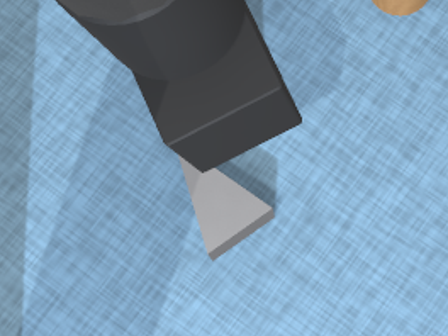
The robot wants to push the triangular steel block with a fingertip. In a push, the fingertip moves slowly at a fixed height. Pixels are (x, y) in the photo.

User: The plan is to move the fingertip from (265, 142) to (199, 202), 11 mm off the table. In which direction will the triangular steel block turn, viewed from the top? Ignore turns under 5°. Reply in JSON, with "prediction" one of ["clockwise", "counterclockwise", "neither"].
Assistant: {"prediction": "counterclockwise"}
